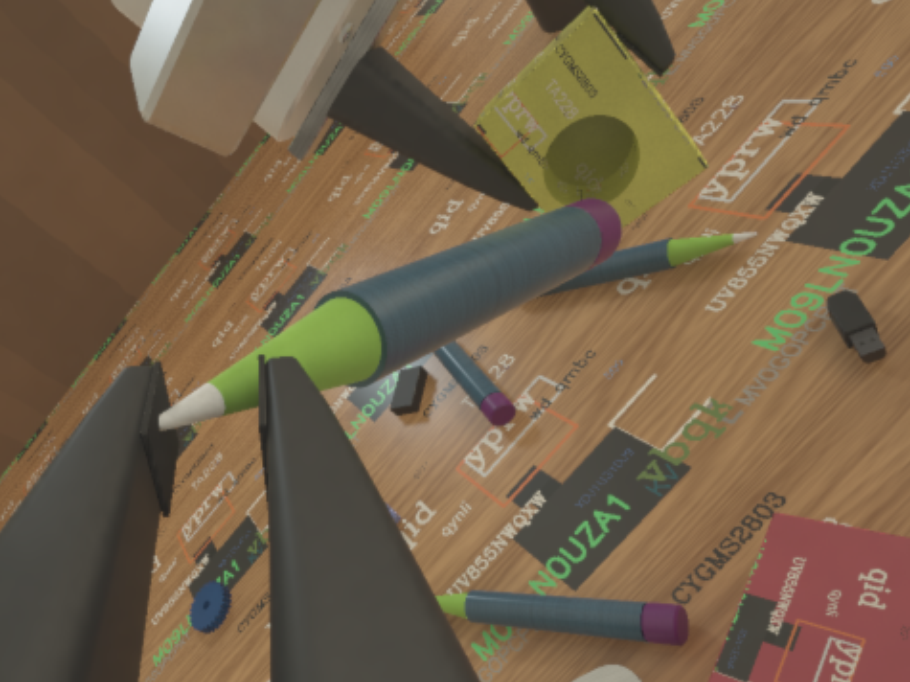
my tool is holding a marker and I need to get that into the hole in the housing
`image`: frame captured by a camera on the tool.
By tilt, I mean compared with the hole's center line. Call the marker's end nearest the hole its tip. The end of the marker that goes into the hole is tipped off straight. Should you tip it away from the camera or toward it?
toward
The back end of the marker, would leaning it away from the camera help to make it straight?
Yes
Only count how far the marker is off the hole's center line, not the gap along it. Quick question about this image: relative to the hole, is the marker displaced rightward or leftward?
It's displaced leftward.
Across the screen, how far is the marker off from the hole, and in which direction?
1.3 mm to the left
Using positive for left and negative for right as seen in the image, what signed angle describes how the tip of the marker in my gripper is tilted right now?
-23°
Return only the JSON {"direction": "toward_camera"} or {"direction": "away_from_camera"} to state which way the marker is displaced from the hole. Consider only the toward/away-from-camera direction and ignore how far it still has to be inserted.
{"direction": "away_from_camera"}
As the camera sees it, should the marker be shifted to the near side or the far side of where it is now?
the near side
